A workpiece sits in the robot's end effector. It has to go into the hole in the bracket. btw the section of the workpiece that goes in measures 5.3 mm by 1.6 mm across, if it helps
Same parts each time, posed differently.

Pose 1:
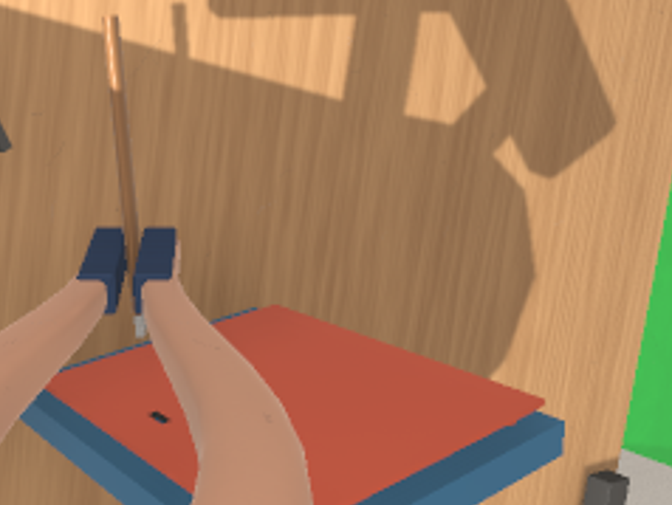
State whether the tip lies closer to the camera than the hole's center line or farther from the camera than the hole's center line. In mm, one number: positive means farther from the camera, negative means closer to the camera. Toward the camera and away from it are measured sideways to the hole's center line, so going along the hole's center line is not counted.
-5.2

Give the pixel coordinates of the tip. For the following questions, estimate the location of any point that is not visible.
(141, 332)

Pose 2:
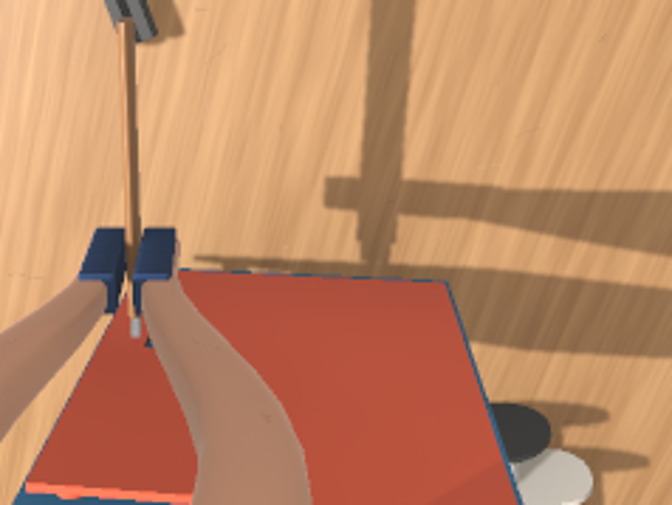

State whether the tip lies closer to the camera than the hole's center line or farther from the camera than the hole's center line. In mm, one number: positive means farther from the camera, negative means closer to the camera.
-1.9

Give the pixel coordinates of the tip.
(136, 331)

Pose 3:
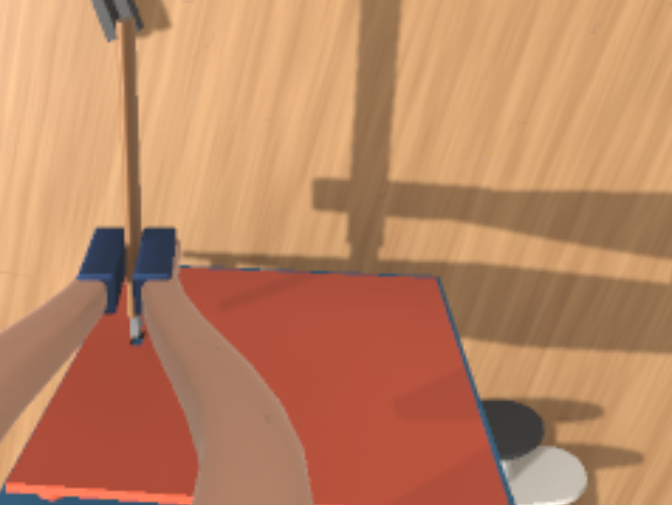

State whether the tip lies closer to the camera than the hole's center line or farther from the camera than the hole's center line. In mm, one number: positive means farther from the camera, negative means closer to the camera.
0.3

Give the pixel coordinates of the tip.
(136, 331)

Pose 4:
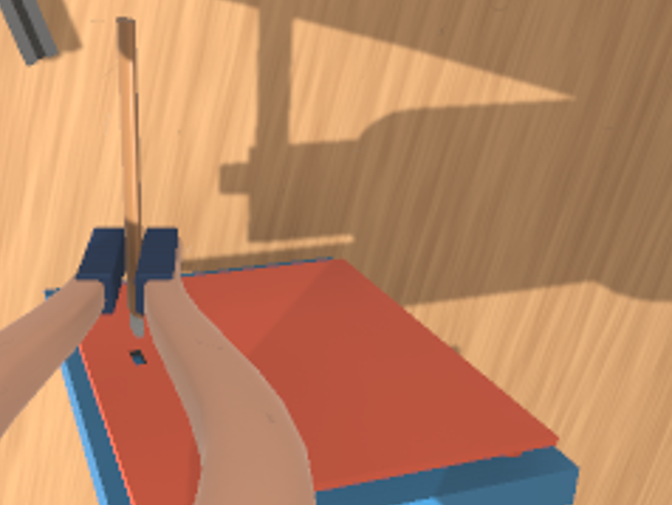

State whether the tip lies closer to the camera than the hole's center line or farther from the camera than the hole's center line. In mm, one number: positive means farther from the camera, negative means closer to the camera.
0.2

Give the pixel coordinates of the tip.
(136, 331)

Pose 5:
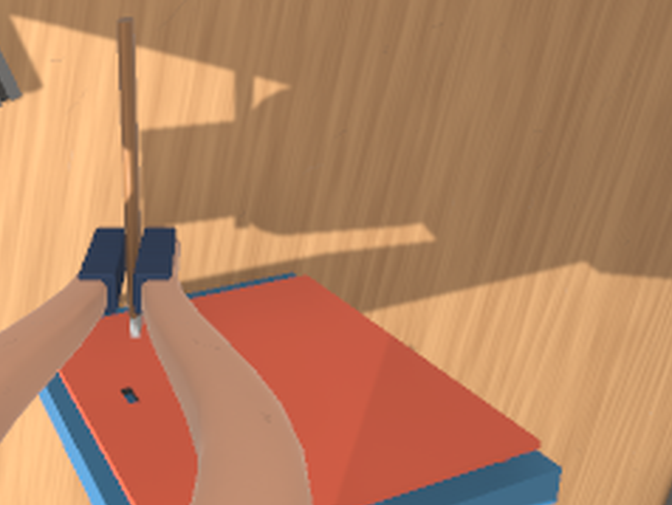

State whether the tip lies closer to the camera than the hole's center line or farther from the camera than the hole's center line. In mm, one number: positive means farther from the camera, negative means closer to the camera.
0.6

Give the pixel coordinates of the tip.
(136, 331)

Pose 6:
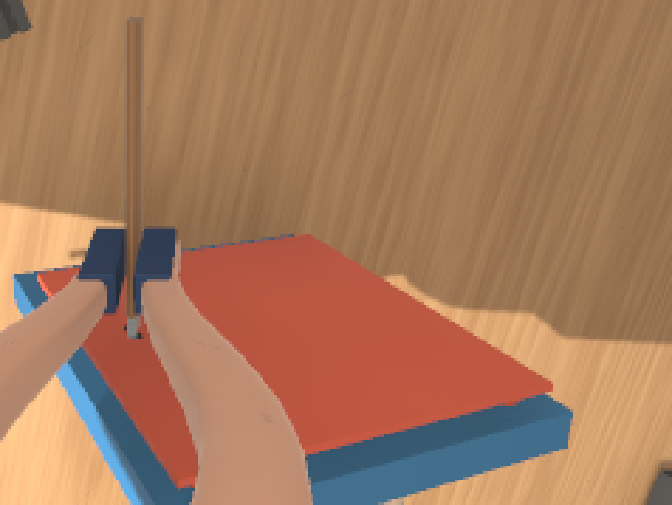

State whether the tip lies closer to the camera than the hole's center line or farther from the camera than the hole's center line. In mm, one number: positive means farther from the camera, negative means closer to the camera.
-0.3

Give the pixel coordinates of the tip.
(133, 331)

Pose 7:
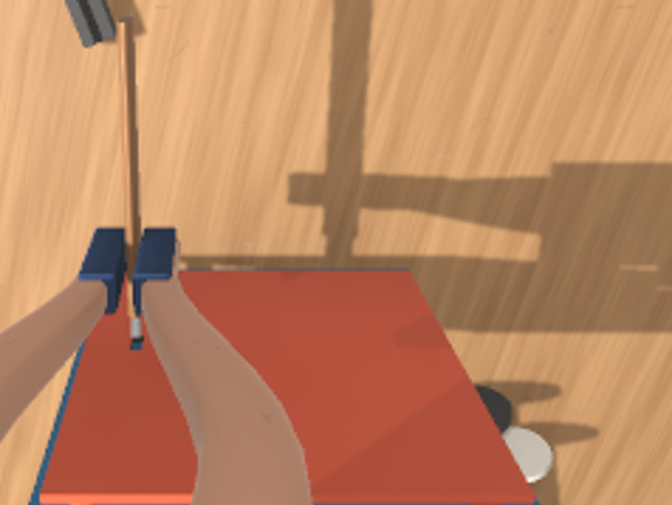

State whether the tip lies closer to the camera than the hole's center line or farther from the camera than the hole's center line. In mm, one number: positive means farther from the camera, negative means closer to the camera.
0.0

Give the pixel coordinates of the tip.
(136, 331)

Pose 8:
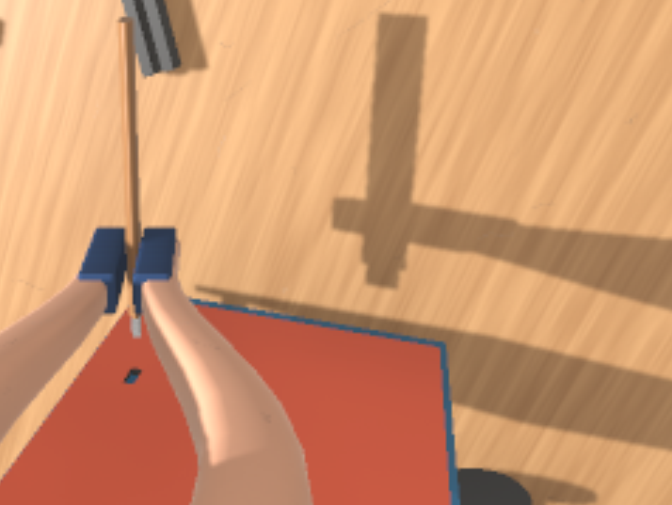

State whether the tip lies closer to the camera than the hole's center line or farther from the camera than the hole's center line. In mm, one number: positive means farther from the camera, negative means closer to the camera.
-0.1

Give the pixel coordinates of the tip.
(136, 331)
